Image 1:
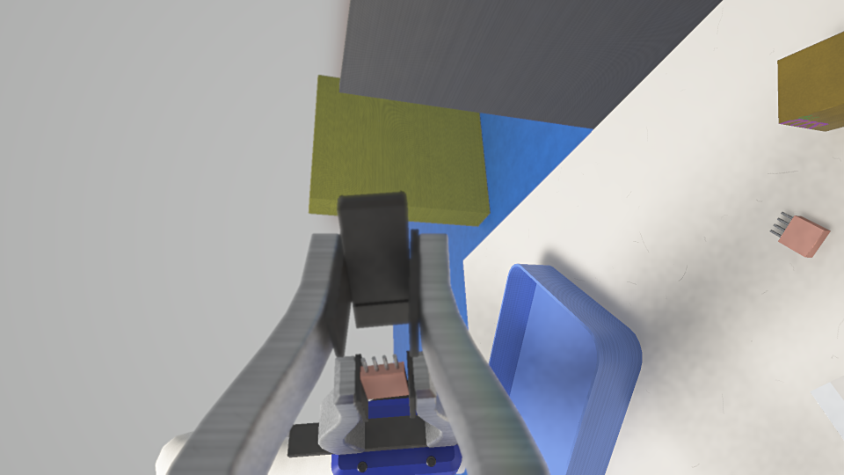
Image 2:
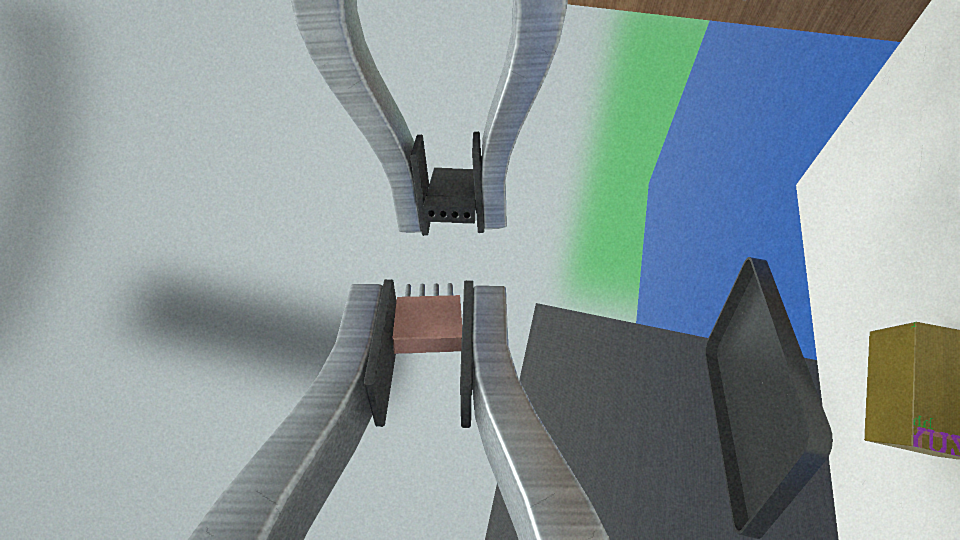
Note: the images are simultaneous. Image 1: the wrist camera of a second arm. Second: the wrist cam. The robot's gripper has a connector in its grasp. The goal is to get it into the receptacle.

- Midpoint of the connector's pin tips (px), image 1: x=378, y=357
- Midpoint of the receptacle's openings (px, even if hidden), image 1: x=384, y=319
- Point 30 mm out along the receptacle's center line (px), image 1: x=390, y=382
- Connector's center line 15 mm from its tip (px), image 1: x=385, y=380
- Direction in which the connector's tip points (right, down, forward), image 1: [-0.09, -0.73, -0.68]
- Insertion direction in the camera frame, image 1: [-0.02, -0.79, -0.62]
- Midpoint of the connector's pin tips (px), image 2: x=429, y=285
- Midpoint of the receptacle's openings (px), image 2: x=449, y=214
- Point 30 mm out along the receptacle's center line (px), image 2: x=442, y=260
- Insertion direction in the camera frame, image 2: [0.00, -0.47, 0.89]
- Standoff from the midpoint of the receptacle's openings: 27.9 mm
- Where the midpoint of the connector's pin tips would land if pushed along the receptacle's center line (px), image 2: x=437, y=240
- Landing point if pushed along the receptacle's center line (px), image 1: x=371, y=298

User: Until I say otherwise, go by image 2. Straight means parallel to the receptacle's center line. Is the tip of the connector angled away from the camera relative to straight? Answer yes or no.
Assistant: no

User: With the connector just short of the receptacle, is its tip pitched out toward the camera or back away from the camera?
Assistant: Out toward the camera

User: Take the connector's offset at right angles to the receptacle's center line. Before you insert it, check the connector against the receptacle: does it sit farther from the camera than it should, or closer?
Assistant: Farther

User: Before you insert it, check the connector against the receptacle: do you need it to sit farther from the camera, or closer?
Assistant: Closer

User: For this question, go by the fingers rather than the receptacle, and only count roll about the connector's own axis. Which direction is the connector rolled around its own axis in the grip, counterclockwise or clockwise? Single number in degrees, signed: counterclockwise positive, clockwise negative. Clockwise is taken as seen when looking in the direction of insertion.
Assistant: 0

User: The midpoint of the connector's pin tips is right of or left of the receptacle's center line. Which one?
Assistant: Left

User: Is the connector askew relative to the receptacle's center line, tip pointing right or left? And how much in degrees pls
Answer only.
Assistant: 5° left

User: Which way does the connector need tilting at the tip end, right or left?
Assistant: Right
